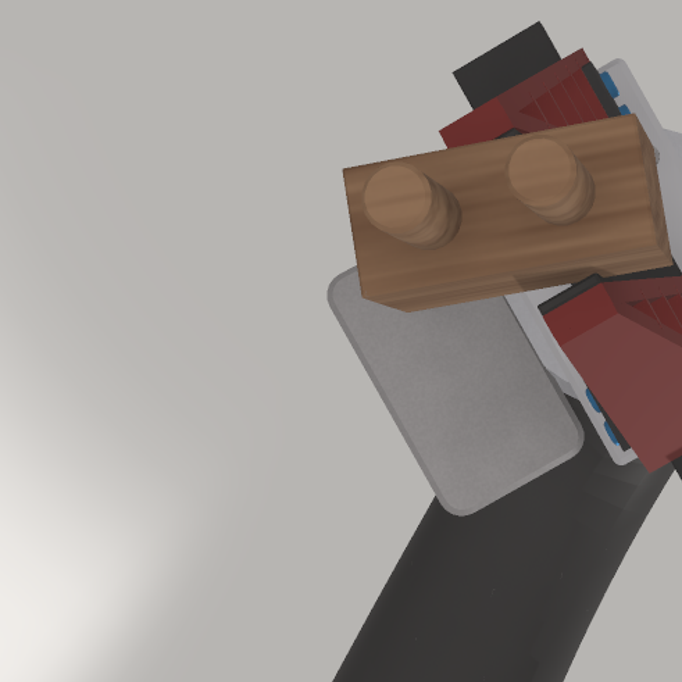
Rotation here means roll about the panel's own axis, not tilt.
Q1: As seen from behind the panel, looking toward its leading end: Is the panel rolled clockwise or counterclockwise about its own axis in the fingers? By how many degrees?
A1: counterclockwise, 20 deg
